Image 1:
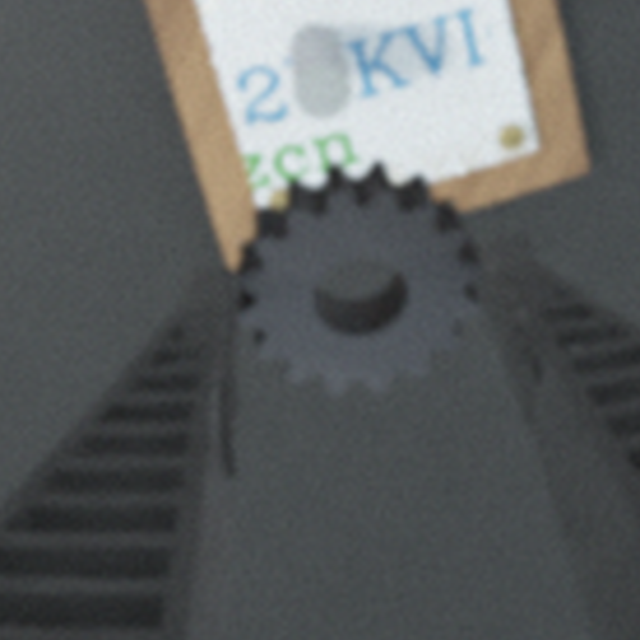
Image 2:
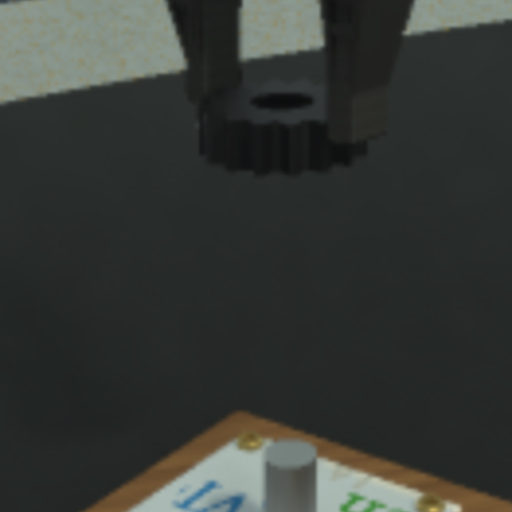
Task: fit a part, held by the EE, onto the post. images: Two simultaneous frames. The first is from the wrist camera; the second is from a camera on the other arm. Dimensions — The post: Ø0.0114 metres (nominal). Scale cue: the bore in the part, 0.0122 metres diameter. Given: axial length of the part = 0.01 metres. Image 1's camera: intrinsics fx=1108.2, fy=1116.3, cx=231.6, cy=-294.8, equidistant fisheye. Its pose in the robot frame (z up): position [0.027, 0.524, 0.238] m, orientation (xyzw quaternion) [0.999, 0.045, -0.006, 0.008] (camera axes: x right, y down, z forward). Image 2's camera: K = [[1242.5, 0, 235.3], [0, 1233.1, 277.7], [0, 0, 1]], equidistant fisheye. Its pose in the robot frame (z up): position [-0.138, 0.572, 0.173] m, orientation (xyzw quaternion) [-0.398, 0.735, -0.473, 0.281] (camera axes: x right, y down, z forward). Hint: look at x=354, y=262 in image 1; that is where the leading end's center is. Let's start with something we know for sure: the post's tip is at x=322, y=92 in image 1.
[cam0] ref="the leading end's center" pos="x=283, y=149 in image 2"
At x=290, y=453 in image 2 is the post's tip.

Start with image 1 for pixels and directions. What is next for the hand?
It's lined up and straight, so guide it straight on.
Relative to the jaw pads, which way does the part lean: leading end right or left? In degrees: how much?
0.0°
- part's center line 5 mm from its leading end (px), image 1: x=357, y=280
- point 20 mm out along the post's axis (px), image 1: x=330, y=131
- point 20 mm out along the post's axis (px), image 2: x=288, y=369
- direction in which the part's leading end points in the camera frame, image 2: [0.03, 0.91, 0.40]
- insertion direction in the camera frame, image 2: [0.04, 0.92, 0.40]
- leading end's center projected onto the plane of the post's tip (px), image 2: x=290, y=453
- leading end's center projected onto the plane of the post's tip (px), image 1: x=323, y=92
